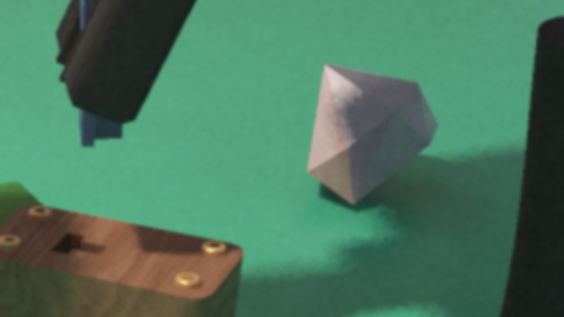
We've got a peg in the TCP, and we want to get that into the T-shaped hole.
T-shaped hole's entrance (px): (81, 246)
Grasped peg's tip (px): (100, 135)
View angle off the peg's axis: 60 degrees
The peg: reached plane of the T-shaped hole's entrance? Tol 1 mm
No
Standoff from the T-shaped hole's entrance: 18.0 mm
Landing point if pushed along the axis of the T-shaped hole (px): (93, 218)
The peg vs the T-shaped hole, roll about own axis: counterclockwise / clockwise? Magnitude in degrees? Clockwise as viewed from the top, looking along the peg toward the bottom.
Counterclockwise, 26 degrees
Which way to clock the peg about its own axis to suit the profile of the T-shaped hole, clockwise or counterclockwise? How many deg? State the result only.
Clockwise, 26 degrees
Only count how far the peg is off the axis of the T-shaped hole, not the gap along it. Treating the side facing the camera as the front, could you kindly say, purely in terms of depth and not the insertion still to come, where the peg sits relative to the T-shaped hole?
Behind it
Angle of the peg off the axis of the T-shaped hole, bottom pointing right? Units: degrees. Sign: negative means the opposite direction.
3
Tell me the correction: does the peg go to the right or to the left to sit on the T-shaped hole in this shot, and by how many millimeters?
To the left, 2.1 millimeters
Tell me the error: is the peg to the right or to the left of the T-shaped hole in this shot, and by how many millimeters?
To the right, 2.1 millimeters
